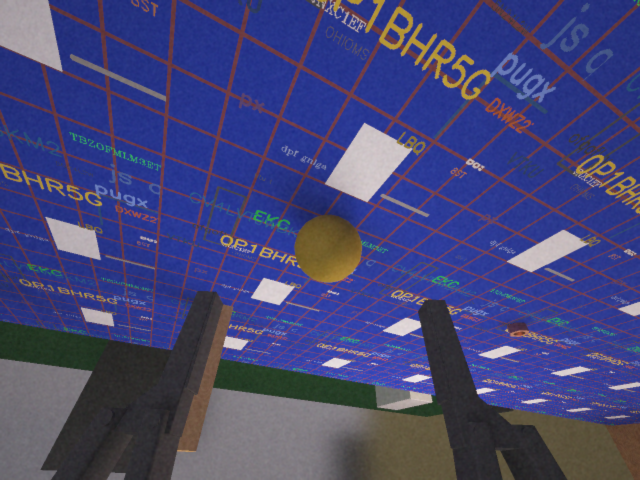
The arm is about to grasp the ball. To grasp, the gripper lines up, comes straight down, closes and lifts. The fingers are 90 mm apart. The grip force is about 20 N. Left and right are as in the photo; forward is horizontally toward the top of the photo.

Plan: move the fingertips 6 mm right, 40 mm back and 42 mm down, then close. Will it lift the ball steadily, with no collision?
No
